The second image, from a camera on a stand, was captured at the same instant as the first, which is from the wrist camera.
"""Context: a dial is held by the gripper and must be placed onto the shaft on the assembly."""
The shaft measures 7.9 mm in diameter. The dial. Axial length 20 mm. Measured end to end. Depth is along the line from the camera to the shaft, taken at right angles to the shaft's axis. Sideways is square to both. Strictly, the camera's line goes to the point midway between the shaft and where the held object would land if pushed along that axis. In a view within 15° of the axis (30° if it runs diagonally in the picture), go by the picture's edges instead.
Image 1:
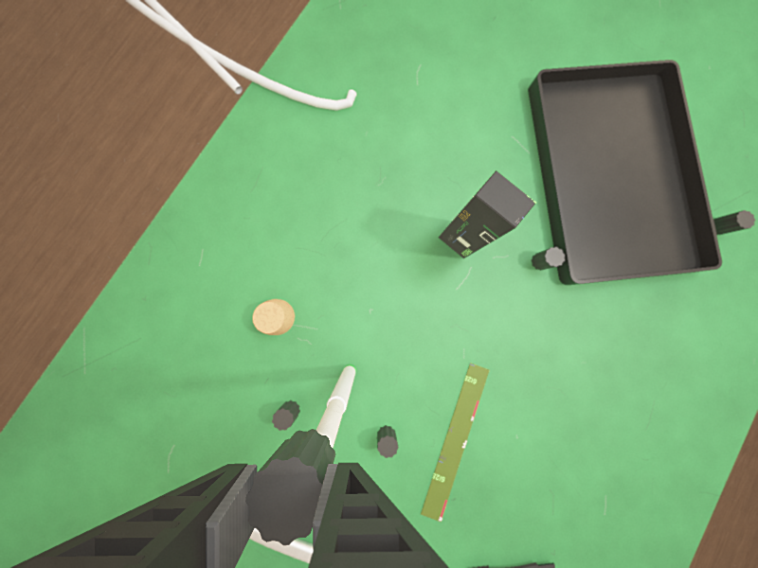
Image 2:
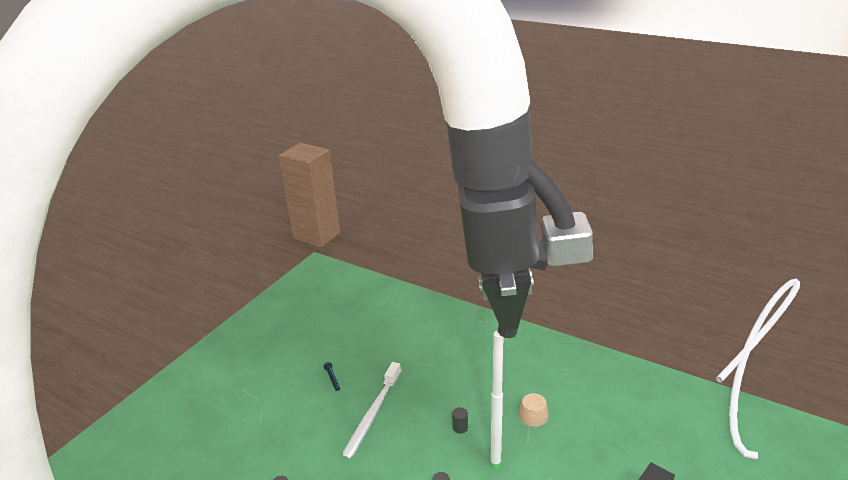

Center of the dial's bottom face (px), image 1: (306, 460)
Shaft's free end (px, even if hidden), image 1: (306, 485)
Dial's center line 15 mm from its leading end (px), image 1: (292, 486)
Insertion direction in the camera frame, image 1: [-0.03, 0.10, 0.99]
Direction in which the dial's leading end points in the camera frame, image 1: [-0.04, 0.21, 0.98]
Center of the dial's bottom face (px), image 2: (507, 332)
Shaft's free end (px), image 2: (498, 333)
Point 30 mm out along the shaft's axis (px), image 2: (499, 303)
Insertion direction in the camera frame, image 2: [0.04, 0.84, 0.54]
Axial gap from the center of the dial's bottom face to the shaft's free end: 1.0 mm
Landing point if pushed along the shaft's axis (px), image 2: (507, 333)
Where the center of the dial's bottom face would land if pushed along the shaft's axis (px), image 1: (307, 458)
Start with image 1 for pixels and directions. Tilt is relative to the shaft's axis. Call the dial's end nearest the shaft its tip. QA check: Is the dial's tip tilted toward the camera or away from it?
The tip is tilted 6° away from the camera.
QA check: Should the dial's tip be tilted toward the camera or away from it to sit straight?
The tip should be tilted 6° toward the camera.
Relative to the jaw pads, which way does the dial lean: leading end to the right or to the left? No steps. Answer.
Left
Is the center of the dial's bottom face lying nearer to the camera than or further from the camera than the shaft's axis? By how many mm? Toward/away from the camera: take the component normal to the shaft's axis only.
6.3 mm nearer
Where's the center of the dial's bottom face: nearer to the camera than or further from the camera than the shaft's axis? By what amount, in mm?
6.3 mm nearer
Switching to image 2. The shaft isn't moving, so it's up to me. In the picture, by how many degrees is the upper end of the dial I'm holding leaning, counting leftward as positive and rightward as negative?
-6°
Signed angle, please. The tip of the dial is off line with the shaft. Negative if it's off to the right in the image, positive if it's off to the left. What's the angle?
6°
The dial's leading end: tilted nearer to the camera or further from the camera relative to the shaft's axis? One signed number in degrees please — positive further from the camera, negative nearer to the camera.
0
